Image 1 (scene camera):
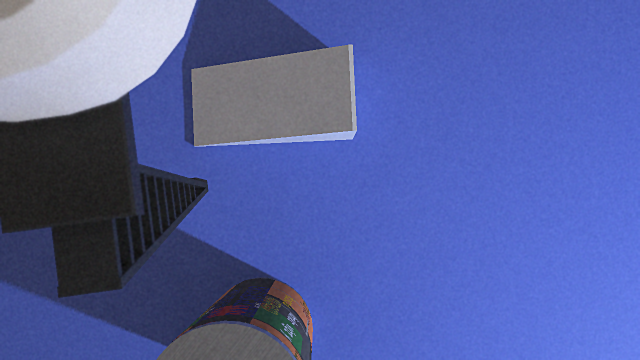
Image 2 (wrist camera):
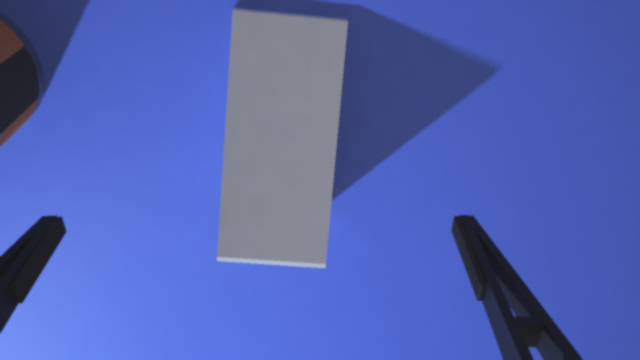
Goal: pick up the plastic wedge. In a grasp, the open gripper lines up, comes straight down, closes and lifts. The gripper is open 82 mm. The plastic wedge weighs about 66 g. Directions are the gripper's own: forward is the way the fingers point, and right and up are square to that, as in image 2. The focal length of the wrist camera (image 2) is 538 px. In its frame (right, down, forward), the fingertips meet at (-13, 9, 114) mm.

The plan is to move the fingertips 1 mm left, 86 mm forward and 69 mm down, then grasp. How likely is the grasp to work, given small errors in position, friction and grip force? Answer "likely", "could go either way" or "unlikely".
unlikely

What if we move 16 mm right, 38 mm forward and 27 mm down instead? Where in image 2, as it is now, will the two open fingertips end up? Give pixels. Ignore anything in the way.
(189, 220) and (463, 219)

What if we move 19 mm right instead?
(155, 223) and (540, 222)

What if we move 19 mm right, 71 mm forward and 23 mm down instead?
(214, 153) and (450, 154)

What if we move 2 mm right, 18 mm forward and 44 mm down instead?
(133, 311) and (423, 309)

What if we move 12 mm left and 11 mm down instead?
(19, 262) and (390, 261)

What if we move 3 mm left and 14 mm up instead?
(31, 167) and (445, 168)
